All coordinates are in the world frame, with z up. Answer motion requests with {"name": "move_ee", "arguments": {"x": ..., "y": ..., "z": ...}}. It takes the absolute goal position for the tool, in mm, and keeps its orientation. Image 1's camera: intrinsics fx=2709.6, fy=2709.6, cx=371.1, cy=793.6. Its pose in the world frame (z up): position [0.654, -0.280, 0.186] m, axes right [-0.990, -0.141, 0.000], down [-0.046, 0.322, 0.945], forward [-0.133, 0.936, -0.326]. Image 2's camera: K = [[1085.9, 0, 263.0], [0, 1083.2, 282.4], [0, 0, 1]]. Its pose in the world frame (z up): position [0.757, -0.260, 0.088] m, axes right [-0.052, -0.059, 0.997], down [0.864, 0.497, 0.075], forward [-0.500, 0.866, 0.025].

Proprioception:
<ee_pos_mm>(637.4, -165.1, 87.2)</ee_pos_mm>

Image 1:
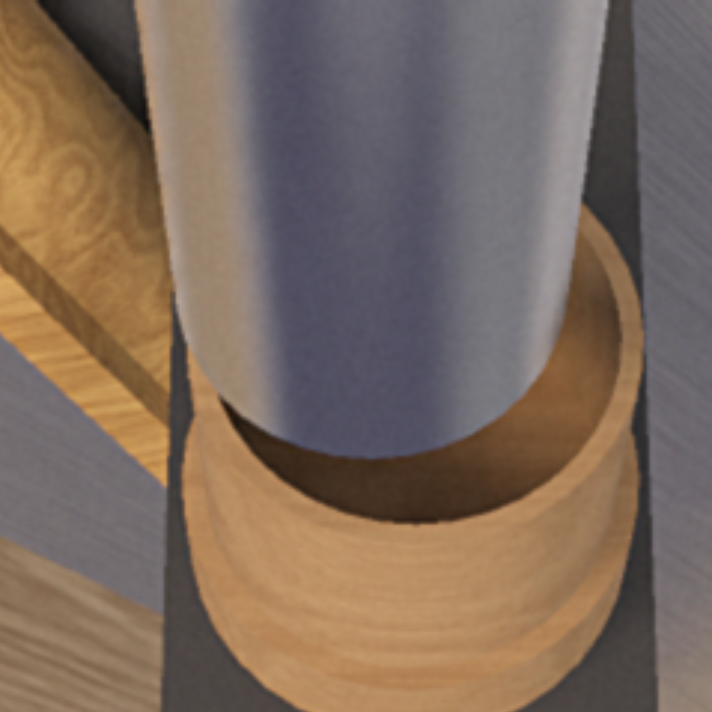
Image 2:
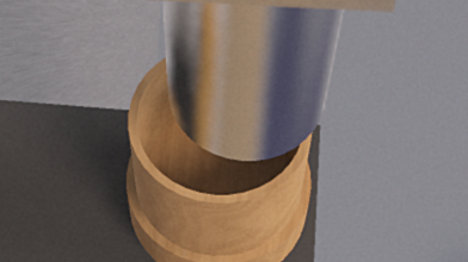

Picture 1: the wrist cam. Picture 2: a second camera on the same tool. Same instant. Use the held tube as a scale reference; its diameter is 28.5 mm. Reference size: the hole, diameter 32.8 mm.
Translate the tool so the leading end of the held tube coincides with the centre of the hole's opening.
{"name": "move_ee", "arguments": {"x": 631.6, "y": -148.8, "z": 82.4}}
